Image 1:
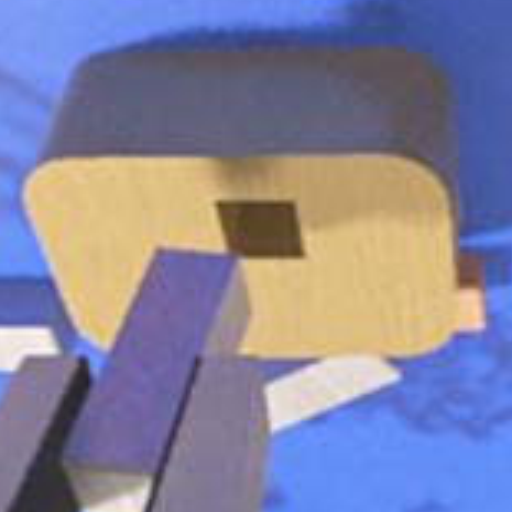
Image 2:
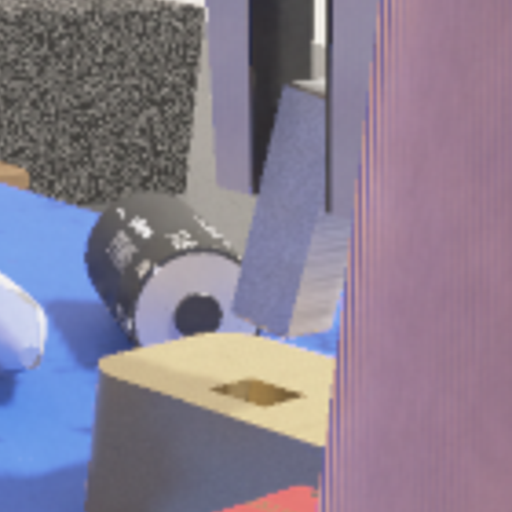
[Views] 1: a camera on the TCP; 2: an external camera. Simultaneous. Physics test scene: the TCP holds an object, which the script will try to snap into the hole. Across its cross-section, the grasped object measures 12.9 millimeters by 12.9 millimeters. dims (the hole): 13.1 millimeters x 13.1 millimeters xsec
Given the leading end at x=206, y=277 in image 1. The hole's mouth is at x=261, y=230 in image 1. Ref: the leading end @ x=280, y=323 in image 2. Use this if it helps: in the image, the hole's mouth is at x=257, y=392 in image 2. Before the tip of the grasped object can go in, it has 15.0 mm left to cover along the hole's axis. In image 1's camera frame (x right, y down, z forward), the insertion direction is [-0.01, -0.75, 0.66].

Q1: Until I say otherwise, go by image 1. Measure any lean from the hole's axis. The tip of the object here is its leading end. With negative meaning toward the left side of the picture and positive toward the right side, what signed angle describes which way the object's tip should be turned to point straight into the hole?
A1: -6.8°

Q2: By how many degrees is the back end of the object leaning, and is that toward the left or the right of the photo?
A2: 6.8°, toward the left.

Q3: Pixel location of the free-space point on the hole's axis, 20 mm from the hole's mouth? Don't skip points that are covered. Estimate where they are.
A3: x=244, y=317

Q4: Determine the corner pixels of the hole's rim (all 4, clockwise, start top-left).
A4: x=213, y=200, x=294, y=199, x=306, y=258, x=228, y=259

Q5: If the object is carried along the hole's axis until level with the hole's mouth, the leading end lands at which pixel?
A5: x=221, y=212

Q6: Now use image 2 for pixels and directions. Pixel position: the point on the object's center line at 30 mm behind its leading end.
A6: x=321, y=158

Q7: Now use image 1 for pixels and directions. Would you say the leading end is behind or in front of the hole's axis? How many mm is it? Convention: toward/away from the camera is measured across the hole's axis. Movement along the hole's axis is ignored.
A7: In front, 1.9 mm

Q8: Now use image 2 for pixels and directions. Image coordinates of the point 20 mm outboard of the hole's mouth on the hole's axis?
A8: x=271, y=285

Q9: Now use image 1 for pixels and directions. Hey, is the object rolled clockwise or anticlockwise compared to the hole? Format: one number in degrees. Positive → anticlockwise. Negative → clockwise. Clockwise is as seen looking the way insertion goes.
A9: -1.4

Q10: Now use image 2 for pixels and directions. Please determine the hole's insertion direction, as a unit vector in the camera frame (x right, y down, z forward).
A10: [-0.06, 0.91, 0.41]

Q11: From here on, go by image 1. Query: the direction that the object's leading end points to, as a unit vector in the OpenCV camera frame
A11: [0.12, -0.75, 0.65]

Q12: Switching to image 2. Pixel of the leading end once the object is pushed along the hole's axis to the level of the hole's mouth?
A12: x=269, y=404

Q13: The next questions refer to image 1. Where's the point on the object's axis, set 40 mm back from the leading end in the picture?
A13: x=121, y=487

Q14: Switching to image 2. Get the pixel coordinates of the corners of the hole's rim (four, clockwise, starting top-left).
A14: x=207, y=389, x=251, y=377, x=307, y=395, x=264, y=407

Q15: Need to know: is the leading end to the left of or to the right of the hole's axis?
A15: Right
